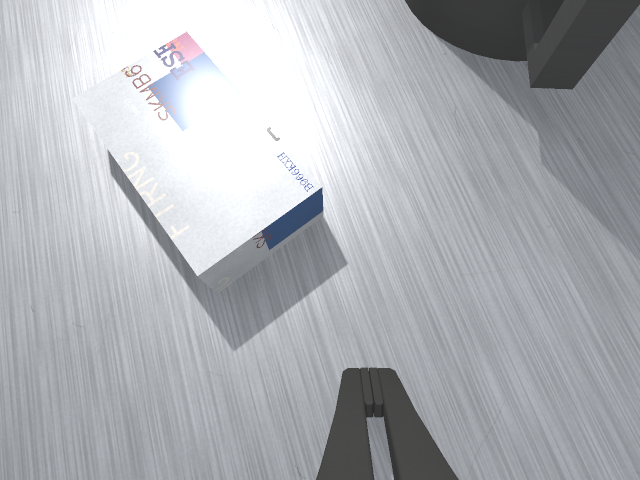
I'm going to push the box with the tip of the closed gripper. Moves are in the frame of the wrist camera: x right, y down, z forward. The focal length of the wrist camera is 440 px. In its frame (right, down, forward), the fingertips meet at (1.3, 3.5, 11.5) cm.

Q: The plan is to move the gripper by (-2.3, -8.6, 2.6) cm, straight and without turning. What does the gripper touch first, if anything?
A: The box
